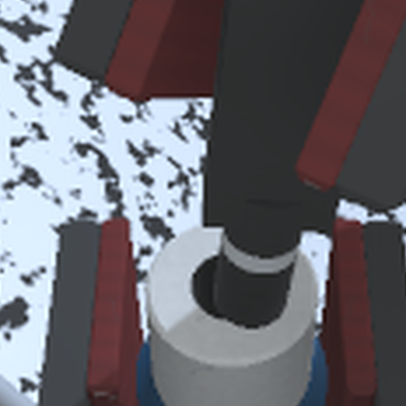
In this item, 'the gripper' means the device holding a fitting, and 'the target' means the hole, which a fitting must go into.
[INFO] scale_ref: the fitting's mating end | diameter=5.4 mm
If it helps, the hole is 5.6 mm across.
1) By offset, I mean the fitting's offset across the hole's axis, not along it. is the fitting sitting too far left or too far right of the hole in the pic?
too far right

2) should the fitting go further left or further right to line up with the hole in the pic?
further left

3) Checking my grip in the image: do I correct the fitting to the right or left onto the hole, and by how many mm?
Left, 1.3 mm

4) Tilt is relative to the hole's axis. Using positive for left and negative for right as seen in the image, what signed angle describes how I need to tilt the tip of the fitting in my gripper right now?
-5°

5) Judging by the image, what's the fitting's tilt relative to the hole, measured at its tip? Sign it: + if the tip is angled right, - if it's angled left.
-5°

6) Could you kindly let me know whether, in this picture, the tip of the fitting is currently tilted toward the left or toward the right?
The tip is tilted toward the left.

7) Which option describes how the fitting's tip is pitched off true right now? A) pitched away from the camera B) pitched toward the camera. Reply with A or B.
B

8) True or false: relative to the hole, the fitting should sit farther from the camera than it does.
True

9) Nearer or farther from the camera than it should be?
nearer
